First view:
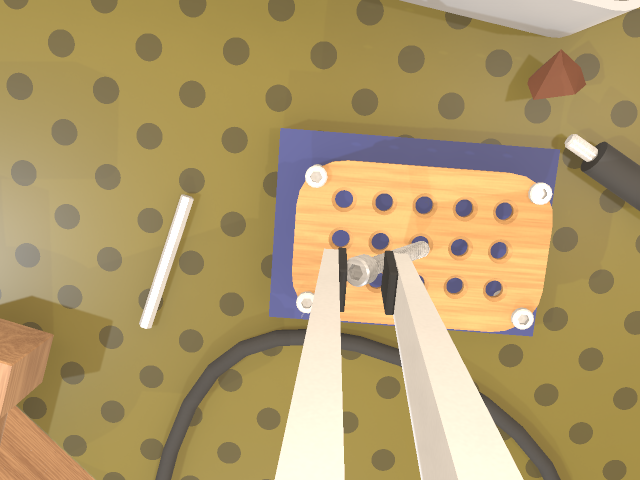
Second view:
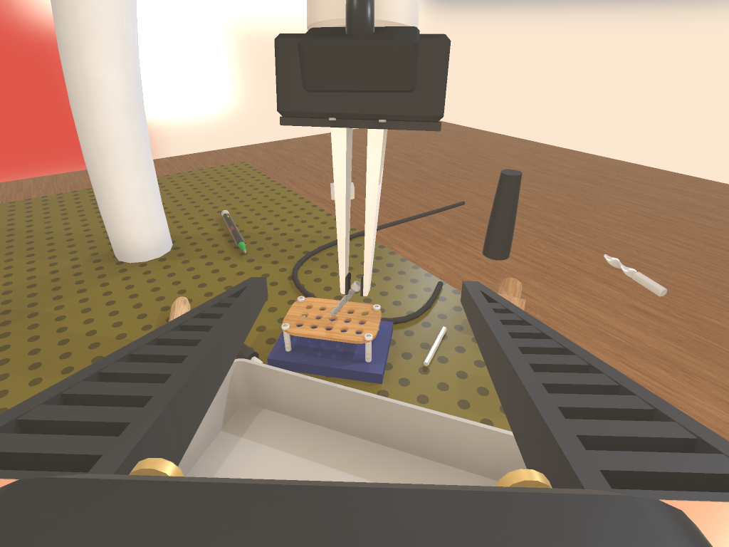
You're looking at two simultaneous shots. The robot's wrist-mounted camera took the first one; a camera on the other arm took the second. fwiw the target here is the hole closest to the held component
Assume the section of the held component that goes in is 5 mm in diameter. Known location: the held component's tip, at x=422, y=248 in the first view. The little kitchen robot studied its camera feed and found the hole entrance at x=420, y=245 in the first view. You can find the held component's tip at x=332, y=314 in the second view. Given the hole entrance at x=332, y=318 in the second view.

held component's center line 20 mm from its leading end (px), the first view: x=391, y=259
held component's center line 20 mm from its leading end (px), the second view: x=345, y=299
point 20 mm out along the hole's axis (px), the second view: x=331, y=298
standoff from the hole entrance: 3.8 mm
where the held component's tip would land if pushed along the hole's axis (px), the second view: x=332, y=318
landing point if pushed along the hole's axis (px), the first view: x=420, y=246
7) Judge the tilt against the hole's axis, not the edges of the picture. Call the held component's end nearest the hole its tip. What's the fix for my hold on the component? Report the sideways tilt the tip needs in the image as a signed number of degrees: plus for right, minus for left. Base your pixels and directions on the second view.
33.9°
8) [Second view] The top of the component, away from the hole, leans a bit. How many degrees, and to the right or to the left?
33.9° to the right
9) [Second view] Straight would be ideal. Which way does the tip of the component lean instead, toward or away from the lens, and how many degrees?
Away from the lens, 8.5°
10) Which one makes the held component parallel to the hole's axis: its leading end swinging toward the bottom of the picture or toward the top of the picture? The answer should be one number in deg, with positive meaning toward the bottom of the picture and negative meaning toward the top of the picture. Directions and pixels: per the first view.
-0.2
